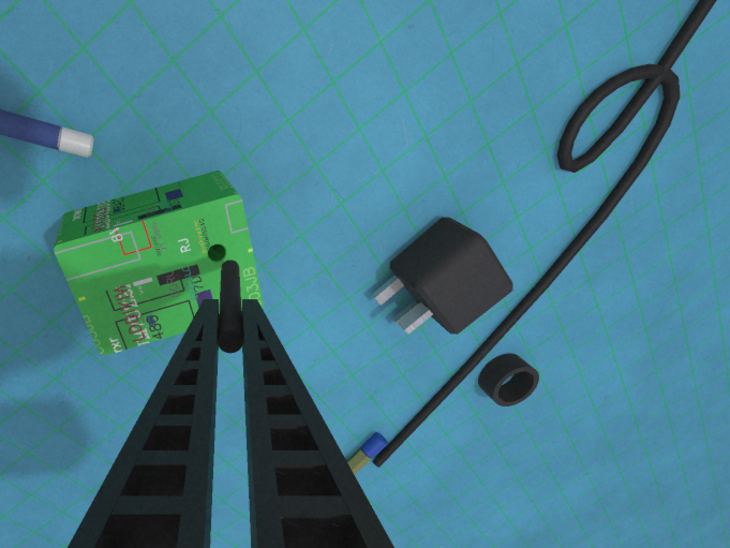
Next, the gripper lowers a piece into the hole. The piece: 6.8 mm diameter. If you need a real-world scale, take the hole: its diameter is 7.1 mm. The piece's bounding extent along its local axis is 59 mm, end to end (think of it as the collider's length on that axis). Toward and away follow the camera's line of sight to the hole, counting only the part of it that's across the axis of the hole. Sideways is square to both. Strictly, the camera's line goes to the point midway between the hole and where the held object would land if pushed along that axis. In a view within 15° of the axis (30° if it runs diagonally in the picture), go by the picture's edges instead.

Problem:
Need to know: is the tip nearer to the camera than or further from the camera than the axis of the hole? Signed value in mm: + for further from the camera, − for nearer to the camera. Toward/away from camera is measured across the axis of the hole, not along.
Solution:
1.5
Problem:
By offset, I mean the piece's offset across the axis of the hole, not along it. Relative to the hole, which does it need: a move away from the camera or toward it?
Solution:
toward
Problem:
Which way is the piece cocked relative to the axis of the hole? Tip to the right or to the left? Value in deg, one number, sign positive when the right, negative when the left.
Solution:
8
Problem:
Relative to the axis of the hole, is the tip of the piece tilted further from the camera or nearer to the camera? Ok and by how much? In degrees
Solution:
Further, 9°
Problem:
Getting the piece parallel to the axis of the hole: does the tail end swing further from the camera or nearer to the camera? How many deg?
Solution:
Further, 9°
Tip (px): (230, 268)
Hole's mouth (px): (217, 253)
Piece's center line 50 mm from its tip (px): (230, 327)
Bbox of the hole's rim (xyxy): [208, 244, 225, 261]
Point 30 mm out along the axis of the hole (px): (232, 286)
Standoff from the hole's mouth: 14.1 mm
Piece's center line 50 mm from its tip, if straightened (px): (265, 338)
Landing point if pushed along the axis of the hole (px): (223, 254)
